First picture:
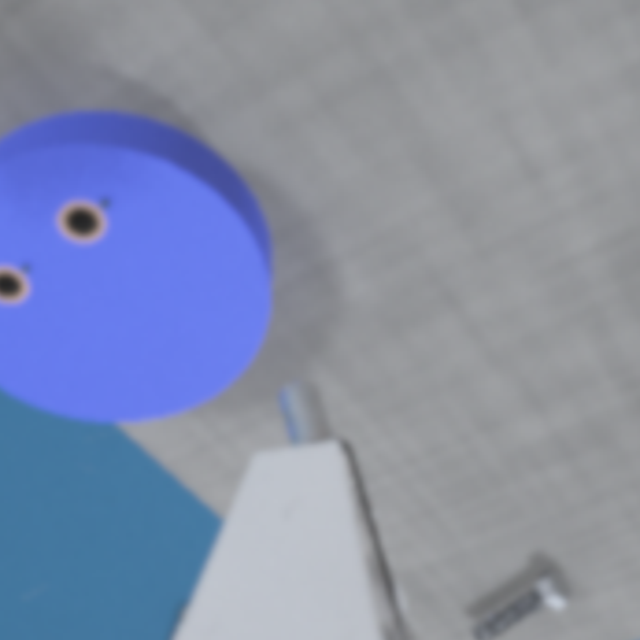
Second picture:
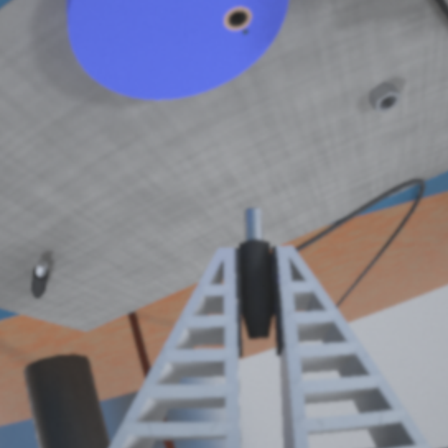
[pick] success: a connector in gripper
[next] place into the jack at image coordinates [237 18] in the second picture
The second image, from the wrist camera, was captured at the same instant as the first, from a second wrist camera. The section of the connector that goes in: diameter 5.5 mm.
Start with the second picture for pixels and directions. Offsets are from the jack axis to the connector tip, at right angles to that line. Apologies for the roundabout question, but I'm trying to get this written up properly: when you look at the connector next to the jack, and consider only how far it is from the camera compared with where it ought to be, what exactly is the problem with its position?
It's too far from the camera
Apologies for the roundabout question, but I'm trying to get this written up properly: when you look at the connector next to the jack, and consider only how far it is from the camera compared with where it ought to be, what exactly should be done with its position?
Move it closer to the camera
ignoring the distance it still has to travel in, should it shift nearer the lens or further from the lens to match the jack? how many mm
nearer the lens, 31.6 mm
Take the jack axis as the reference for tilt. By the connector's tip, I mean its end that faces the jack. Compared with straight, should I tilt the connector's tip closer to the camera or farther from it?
Farther from the camera.
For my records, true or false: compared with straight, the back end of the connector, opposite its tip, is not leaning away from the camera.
False
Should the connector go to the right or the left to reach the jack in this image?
The right
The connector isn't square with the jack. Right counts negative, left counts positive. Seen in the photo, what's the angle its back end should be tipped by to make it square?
-19°
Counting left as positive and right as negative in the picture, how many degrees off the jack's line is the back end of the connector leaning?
19°
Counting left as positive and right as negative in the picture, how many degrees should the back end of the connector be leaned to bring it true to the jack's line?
-19°
